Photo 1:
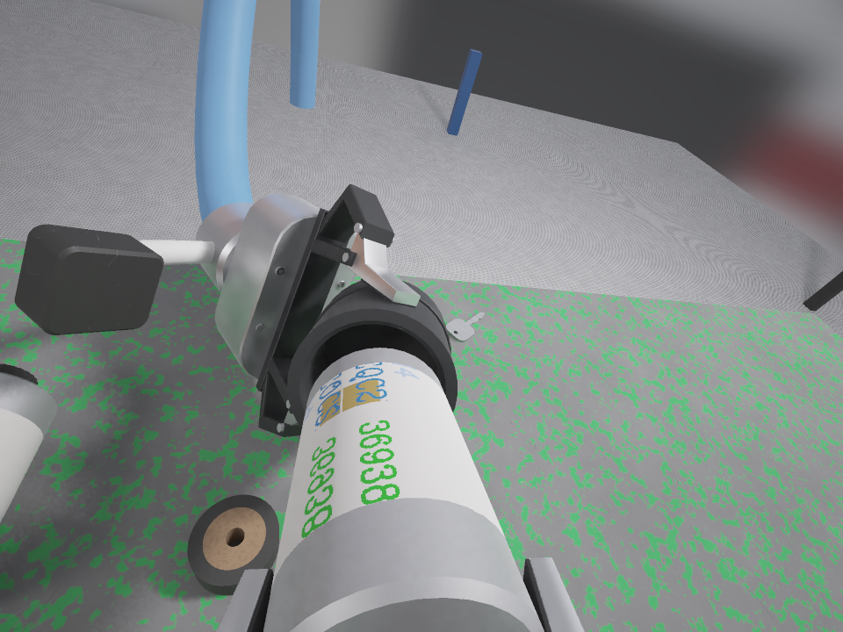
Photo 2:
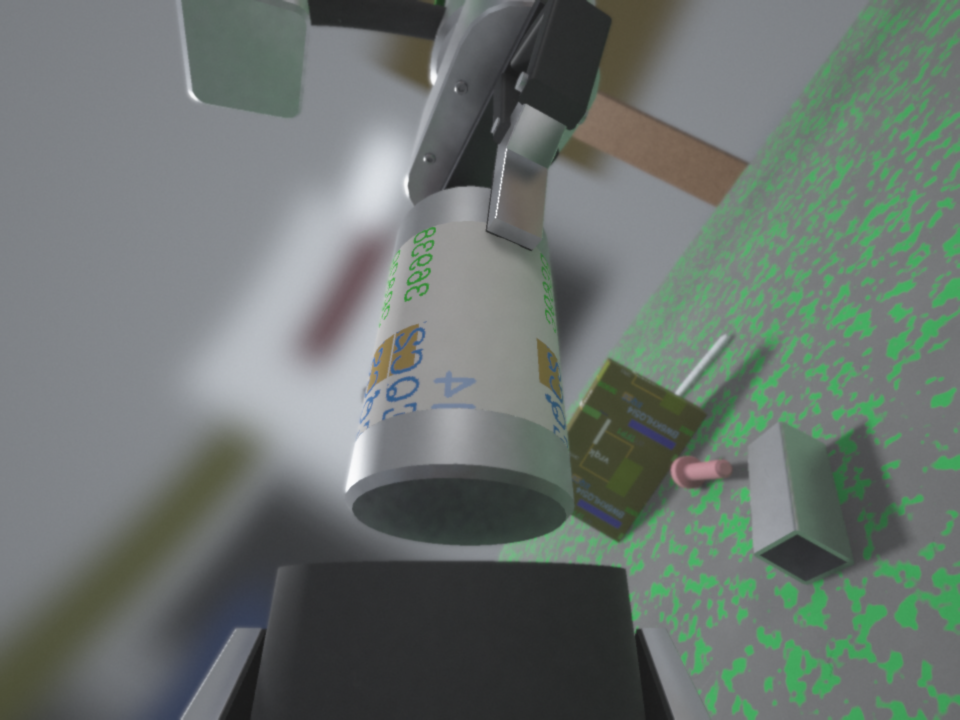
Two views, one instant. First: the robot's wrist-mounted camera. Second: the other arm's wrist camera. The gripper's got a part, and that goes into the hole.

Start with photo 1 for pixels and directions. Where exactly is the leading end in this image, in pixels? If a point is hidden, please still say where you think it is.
[377, 407]
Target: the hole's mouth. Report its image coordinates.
[373, 390]
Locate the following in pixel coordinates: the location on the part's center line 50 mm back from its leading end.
[387, 506]
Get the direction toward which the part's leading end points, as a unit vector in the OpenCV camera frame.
[-0.16, -0.34, 0.93]
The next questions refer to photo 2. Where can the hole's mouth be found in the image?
[455, 571]
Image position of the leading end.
[459, 518]
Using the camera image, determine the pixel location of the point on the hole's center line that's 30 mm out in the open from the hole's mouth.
[458, 437]
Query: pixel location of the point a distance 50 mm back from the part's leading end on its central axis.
[467, 348]
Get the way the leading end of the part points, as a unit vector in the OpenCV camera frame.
[-0.02, 0.81, -0.59]
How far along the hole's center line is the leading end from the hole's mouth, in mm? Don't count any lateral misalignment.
11 mm
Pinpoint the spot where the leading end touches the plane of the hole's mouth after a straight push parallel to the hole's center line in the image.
[458, 572]
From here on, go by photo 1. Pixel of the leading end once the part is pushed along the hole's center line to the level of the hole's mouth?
[379, 394]
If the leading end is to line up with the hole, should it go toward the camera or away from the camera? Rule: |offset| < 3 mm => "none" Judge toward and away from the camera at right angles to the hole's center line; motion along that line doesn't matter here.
none
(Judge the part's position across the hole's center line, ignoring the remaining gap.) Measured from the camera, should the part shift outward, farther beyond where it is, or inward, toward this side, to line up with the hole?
Inward
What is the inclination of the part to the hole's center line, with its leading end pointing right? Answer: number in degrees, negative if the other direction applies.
-8
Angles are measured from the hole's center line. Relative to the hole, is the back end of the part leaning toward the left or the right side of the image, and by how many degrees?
Toward the right side, 8 degrees
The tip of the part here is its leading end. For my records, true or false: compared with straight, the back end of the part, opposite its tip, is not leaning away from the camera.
False
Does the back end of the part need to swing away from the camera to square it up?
No
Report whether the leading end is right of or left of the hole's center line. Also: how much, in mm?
right, 3 mm
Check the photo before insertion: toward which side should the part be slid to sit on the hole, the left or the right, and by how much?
The left, 3 mm
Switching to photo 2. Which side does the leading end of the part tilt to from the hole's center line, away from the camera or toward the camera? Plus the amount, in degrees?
toward, 9°
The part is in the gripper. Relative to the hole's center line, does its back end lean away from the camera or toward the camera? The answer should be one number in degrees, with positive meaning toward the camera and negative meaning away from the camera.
-9
